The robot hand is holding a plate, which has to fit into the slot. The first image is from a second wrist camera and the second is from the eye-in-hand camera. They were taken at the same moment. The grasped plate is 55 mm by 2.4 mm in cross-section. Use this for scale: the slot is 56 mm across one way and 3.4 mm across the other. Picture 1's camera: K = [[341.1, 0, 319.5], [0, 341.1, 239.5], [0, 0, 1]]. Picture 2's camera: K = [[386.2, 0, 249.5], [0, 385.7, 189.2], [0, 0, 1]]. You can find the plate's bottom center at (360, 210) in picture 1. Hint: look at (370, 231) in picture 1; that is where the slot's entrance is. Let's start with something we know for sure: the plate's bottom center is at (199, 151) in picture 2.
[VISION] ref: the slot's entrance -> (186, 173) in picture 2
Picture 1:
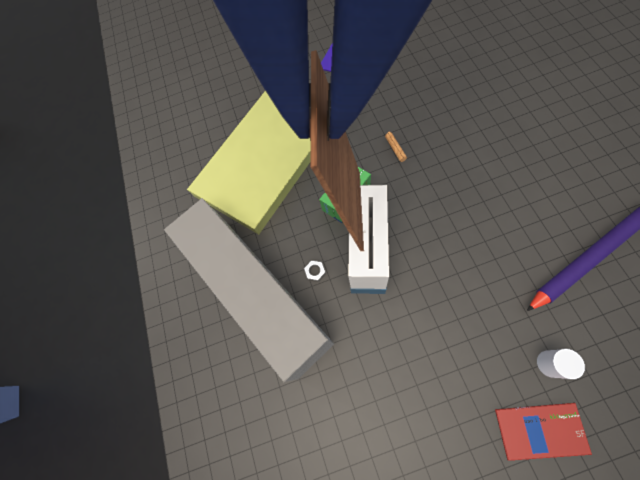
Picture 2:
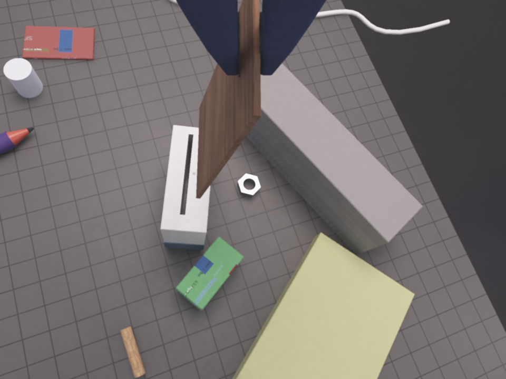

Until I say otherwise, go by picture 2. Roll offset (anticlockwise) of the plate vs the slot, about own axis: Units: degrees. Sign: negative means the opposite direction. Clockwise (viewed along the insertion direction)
3
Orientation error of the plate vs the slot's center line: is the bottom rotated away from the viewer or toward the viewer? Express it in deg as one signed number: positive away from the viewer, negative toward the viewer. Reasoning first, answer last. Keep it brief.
Bottom at (199, 151)
50 mm back along its center line: (221, 108)
If it were straight, that would be at (203, 105)
The difference has a component of 1.6 px toward the viewer
At about 2.0 px/mm, that's 1.6 / 2.0 = 0.8 mm
Its upper end leans asin(0.8 / 50) = 1° that way, so its bottom points away from the viewer
So: 1
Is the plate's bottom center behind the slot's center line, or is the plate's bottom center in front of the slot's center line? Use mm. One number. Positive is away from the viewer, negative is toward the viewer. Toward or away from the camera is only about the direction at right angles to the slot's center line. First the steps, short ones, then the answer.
Picture 2: bottom at (199, 151), slot at (186, 173)
Picture 1: bottom at (360, 210), slot at (370, 231)
Let g be the gap along the axis, d the offset away from picture 2's camera, and s the offset to the right in picture 2
s ≈ 7.1 mm
In picture 2 it looks 12.0 mm out along the axis: 0.36 g + 0.93 d - 0.04 s = 12.0
In picture 1 it looks 13.1 mm out along the axis: 0.36 g - 0.93 d - 0.09 s = 13.1
Solving: g = 36.1 mm, d = -0.8 mm
So: -0.8
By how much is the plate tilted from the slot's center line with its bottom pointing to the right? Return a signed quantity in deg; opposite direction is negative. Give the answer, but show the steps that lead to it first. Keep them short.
Bottom at (199, 151)
50 mm back along its center line: (221, 108)
If it were straight, that would be at (203, 105)
The difference has a component of 18.9 px to the right
At about 2.28 px/mm, that's 18.9 / 2.28 = 8.3 mm
Its upper end leans asin(8.3 / 50) = 10° that way, so its bottom points to the left
So: -10
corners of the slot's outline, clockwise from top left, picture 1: (368, 197), (372, 197), (373, 268), (368, 268)
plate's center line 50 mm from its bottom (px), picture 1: (341, 168)
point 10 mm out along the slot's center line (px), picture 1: (371, 226)
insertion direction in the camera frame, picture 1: [0.13, 0.34, 0.93]
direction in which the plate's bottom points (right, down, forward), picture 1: [0.29, 0.34, 0.90]
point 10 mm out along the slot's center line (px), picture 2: (186, 167)
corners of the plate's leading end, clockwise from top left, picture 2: (199, 107), (203, 108), (200, 198), (195, 198)
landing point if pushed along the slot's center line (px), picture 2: (198, 174)
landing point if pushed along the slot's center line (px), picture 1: (360, 231)
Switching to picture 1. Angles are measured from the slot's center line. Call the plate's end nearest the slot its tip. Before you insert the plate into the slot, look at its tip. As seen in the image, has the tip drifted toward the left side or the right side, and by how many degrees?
The right side, 10 degrees
